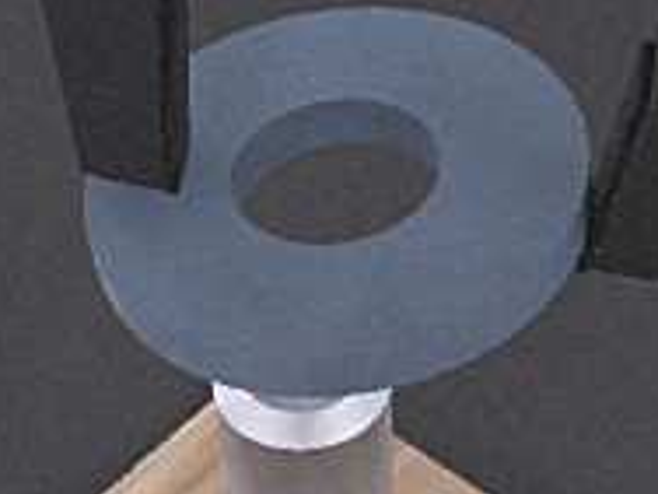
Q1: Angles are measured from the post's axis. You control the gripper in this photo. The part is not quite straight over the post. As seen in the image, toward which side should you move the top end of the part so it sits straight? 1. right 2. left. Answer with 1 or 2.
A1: 1
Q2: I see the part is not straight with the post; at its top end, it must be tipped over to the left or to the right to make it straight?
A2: It must be tipped to the right.
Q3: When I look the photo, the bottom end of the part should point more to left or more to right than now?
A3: left
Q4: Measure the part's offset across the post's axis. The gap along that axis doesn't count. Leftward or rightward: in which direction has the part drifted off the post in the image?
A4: Rightward
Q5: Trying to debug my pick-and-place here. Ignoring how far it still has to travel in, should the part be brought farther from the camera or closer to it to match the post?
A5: Closer
